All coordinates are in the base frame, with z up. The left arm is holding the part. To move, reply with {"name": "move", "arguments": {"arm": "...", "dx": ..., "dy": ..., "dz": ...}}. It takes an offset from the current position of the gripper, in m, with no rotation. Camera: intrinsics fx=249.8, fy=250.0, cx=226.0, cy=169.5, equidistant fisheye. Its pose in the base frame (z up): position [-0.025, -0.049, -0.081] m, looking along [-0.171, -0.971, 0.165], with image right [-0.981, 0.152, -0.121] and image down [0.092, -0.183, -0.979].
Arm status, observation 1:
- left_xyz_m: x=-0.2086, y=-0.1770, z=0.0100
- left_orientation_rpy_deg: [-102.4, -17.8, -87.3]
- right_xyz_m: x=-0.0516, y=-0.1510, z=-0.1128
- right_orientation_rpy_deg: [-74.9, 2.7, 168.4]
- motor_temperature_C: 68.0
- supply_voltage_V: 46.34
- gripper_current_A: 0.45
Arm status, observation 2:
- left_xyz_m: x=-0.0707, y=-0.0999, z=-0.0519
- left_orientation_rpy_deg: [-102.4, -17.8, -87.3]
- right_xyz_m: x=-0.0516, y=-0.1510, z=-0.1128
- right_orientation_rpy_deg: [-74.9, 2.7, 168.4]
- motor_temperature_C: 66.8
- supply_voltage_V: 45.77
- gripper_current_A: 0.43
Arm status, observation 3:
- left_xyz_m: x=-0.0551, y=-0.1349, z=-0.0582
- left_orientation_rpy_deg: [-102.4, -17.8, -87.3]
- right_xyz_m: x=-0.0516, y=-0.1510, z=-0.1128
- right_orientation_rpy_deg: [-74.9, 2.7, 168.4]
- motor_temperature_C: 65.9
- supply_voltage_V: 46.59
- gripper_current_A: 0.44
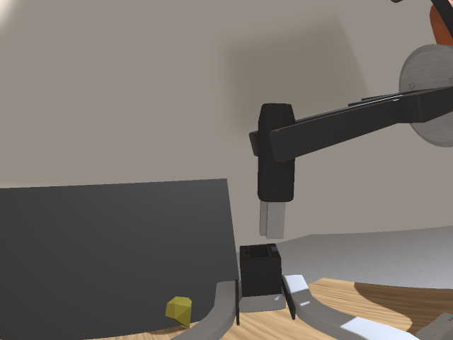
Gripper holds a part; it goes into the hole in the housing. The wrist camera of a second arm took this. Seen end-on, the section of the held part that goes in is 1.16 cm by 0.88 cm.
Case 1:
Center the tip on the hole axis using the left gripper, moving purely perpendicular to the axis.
{"name": "move", "arguments": {"arm": "left", "dx": 0.0070, "dy": 0.0019, "dz": -0.0005}}
